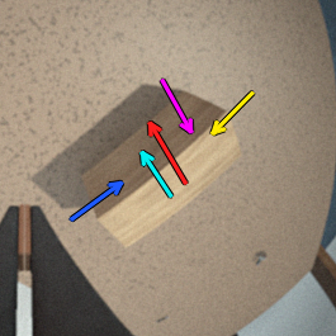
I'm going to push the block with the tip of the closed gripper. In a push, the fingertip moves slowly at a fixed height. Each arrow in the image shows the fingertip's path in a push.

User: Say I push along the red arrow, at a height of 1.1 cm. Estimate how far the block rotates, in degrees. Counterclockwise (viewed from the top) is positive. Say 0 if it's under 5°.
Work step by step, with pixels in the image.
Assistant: The push goes from [185, 182] to [150, 123].
In the image, it goes mostly up.
The center of mass is at [161, 166]. Projected to the push's height, it's at [151, 156].
The push's line passes right of the center of mass.
Pushing up, right of the center of mass, turns it counterclockwise.
Answer: 47
